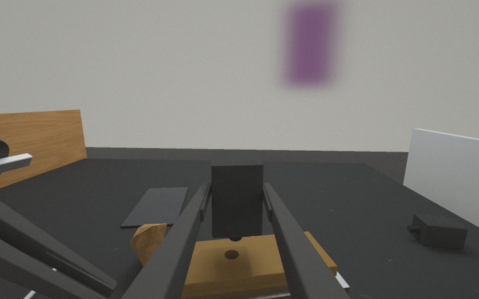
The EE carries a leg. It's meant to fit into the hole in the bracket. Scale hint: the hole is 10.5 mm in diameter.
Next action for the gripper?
Shift the leg 2.7 mm left and 2.6 mm towards the camera. Then guide it straight in.
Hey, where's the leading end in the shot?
(235,237)
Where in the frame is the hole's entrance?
(231,254)
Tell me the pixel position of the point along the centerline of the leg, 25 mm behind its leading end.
(235,205)
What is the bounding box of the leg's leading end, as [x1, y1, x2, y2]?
[228, 233, 242, 241]
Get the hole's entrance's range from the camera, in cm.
17.9 cm
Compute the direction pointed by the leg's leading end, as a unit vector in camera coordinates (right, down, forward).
[-0.01, 0.97, 0.25]
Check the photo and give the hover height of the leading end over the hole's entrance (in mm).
11.6
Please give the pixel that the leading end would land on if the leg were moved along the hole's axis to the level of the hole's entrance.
(235,252)
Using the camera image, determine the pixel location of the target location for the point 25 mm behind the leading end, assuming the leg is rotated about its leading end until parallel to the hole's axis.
(235,205)
